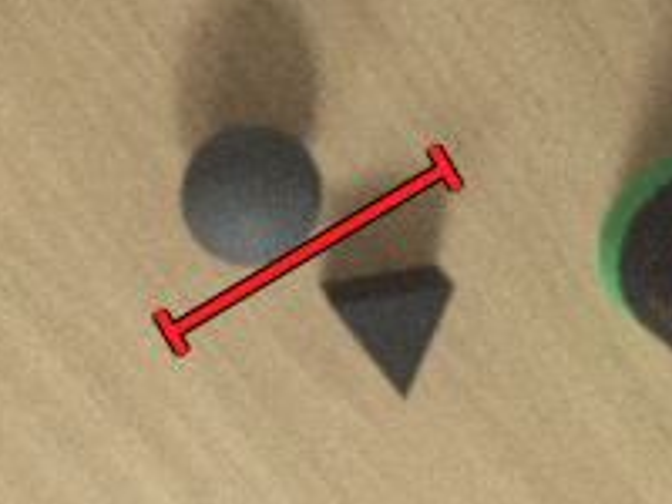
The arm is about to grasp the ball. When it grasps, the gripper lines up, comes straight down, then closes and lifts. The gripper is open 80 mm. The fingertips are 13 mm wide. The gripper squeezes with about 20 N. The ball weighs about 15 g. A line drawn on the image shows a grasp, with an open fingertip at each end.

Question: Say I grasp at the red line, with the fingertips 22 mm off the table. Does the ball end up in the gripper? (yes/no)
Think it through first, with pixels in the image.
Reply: Open fingertips: (171, 332) and (445, 168)
Way in: clear.
The fingers overlap it by 9 mm from their tips.
They only catch its edge, so the first finger pushes it aside.
Answer: no
